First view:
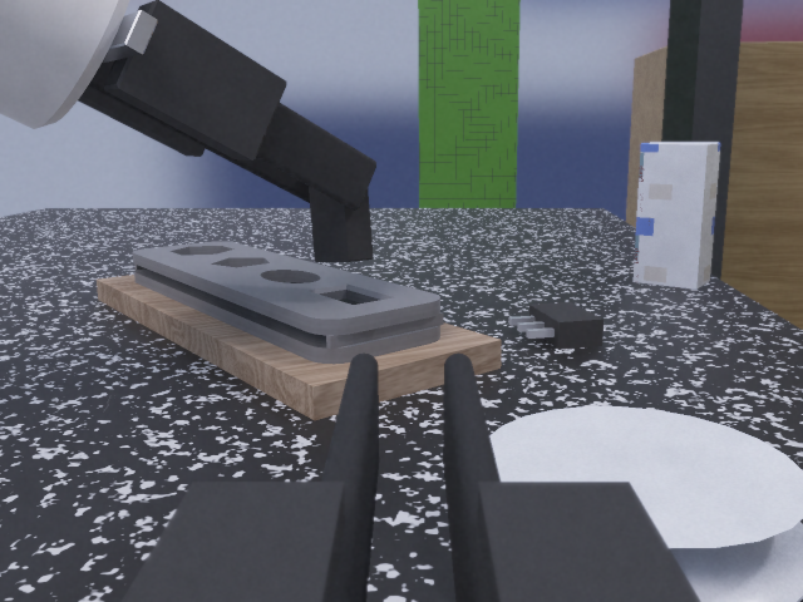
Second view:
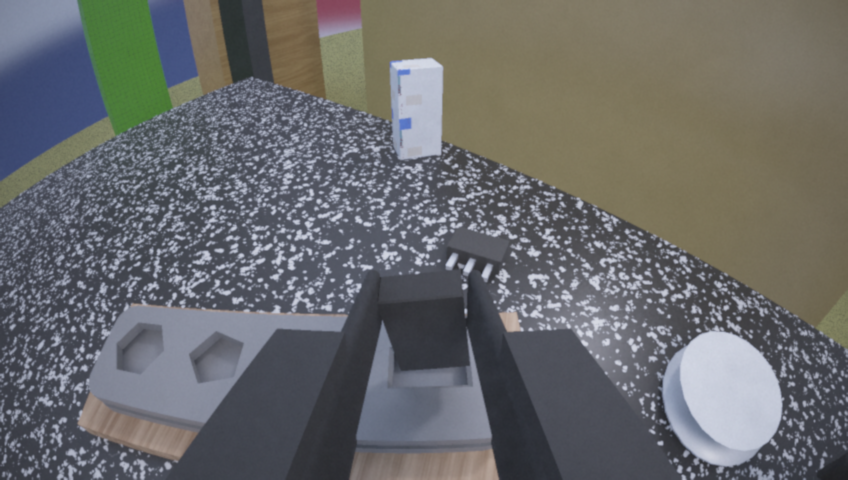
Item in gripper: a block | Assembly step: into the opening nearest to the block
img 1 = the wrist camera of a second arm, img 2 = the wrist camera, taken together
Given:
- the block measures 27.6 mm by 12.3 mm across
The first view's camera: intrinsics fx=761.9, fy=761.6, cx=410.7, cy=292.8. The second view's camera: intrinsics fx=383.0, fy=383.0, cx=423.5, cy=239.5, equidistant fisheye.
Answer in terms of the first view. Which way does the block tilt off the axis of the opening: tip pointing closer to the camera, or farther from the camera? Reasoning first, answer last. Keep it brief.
If it were straight, the block would be seen about 80° from end-on
It's seen about 88° from end-on
Its top leans 88 - 80 = 8° farther from the camera, so its tip points closer to the camera
=> Closer
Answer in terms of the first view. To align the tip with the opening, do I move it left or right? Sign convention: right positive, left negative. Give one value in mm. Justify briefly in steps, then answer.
Tip at [343, 260], opening at [349, 293]
Gap along the axis ≈ 15.4 mm
Pushed straight in, it lands at [344, 296]
Its miss has a component of 5.5 px left
Scale that way ≈ 2.31 px/mm
Offset = 5.5 / 2.31 = 2.4 mm
=> 2.4
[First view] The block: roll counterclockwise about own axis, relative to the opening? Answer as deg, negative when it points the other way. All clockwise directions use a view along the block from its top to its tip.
-1
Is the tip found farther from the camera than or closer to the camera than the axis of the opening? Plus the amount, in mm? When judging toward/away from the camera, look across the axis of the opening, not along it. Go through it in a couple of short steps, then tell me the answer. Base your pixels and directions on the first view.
The first view: tip at [343, 260], opening at [349, 293]
The second view: tip at [435, 356], opening at [429, 366]
Let g be the gap along the axis, d the offset away from the first view's camera, and s the offset to the right in the first view
s ≈ -2.4 mm
In the first view it looks 14.2 mm out along the axis: 0.98 g + 0.22 d = 14.2
In the second view it looks 2.1 mm across the axis (right is positive): -0.86 d + 0.51 s = 2.1
Solving: g = 15.4 mm, d = -3.9 mm
=> Closer, 3.9 mm
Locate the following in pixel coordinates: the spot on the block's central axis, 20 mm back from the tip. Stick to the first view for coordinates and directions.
[339, 214]
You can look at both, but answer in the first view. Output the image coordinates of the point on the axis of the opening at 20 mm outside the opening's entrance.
[348, 248]
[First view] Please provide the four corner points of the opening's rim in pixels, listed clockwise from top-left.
[312, 290], [345, 285], [388, 297], [354, 303]
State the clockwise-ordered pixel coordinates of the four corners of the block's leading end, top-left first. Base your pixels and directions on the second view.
[403, 348], [466, 343], [468, 365], [402, 370]
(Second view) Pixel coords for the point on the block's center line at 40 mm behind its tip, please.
[420, 291]
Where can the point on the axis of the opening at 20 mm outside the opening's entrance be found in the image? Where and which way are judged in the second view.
[430, 342]
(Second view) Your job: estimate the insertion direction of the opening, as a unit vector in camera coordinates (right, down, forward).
[0.00, 0.75, 0.66]
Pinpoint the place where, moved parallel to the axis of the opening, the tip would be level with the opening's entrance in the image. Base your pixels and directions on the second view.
[434, 374]
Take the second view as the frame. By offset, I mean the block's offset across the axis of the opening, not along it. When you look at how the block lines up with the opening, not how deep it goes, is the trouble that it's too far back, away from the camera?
No
